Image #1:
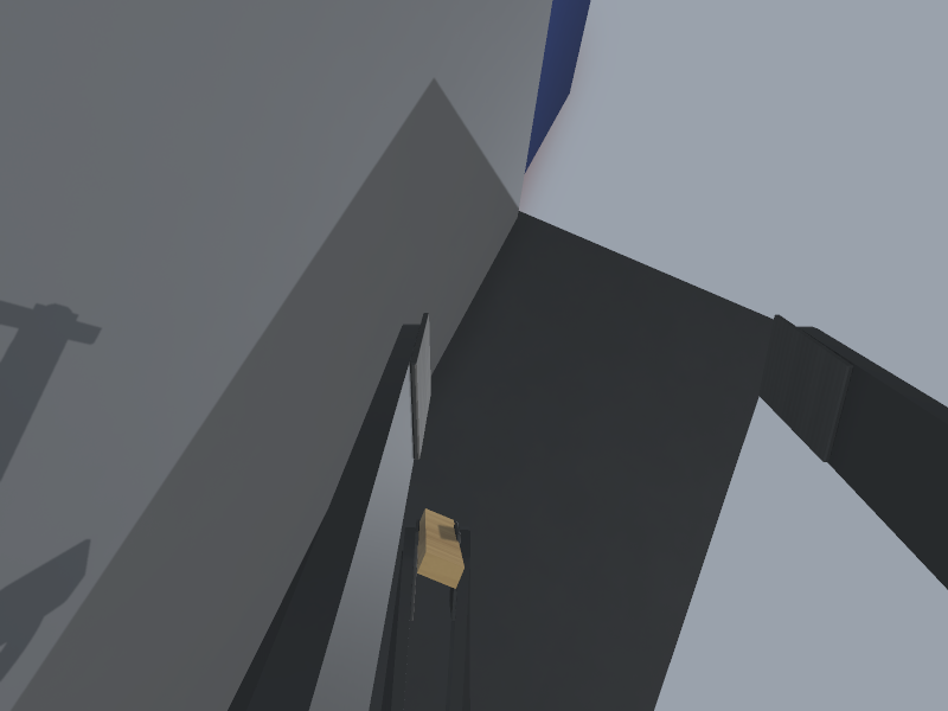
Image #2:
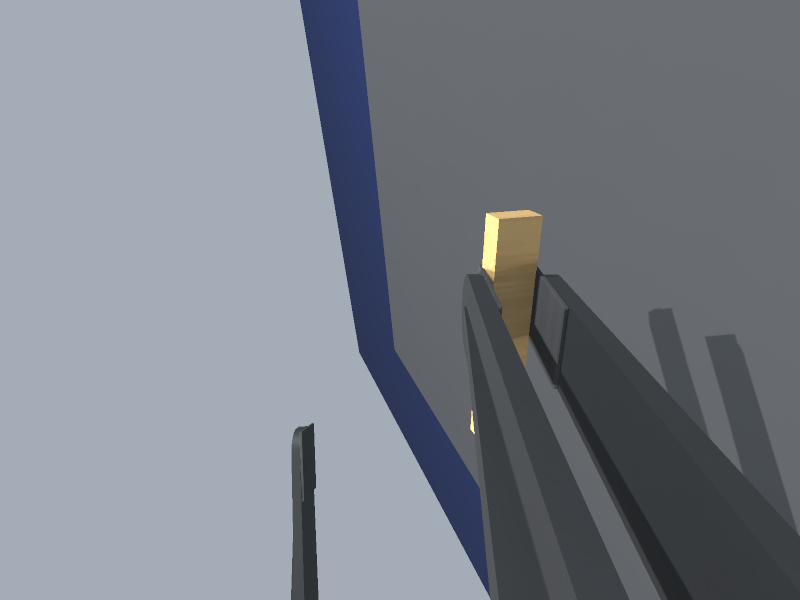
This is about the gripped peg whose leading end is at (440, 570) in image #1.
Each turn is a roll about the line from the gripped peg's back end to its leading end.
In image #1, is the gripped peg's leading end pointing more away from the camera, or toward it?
Toward
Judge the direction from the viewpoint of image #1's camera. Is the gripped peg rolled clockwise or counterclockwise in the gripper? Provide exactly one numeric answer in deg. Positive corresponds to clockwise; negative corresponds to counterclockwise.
+20
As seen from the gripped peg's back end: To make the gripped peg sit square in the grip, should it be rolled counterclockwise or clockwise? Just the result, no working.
Clockwise
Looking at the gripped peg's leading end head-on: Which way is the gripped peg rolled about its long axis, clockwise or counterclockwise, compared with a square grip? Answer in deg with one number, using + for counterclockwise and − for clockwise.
-20
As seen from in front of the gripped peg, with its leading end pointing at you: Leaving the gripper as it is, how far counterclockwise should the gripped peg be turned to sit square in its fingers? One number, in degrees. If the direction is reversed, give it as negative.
+20
